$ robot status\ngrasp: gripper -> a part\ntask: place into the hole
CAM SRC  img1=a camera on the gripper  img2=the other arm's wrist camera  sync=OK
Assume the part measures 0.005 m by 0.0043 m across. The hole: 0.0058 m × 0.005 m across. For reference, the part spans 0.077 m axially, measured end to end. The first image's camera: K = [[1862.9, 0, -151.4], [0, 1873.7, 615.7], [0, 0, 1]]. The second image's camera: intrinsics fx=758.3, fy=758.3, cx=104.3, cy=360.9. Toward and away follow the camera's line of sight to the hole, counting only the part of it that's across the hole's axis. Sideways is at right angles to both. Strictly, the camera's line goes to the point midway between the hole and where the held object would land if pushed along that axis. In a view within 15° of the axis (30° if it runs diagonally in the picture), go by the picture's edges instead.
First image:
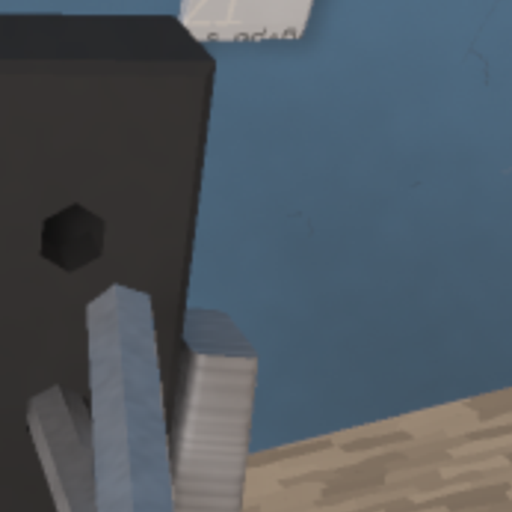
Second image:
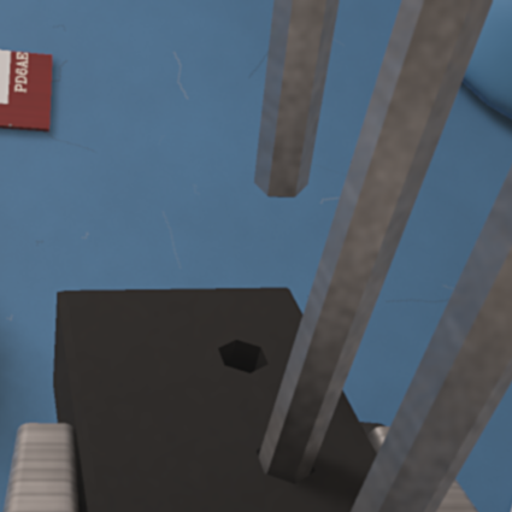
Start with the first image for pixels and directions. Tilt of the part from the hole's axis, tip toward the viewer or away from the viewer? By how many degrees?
0.3 degrees toward

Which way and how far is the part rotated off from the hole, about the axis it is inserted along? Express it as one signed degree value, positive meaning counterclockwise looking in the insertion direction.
+14.8°

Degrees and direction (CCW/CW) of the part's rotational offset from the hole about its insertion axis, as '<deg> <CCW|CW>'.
14.8 CCW

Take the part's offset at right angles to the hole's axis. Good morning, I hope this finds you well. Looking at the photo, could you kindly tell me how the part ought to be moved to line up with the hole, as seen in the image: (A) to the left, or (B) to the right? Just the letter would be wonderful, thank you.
A

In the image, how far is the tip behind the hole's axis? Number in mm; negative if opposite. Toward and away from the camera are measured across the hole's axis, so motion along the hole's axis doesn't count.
-1.3

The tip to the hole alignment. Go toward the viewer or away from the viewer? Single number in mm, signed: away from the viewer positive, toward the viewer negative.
+1.3

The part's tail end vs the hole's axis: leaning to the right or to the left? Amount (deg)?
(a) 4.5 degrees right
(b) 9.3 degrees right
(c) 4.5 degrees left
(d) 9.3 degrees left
d

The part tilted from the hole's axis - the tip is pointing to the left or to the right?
right

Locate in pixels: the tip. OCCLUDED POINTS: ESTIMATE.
[120, 314]

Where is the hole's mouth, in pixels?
[72, 238]

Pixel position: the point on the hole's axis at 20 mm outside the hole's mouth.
[118, 333]

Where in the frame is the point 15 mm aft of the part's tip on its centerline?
[129, 420]

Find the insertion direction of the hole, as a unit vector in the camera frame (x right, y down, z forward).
[-0.06, -0.51, 0.86]

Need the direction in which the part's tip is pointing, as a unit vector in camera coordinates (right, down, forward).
[0.08, -0.57, 0.81]

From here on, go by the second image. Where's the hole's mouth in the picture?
[242, 356]

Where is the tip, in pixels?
[280, 185]

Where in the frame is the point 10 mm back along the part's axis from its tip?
[294, 85]

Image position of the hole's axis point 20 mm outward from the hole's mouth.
[285, 193]

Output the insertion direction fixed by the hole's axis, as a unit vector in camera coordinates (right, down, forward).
[-0.08, 0.75, 0.65]

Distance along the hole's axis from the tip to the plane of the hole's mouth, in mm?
20.0 mm

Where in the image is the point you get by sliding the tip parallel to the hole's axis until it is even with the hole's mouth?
[239, 347]

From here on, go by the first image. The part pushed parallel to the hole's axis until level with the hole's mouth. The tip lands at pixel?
[73, 220]

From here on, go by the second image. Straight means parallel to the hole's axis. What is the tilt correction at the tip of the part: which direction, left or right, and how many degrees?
Left, 5.2°

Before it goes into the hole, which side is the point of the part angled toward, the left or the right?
It's angled toward the right.
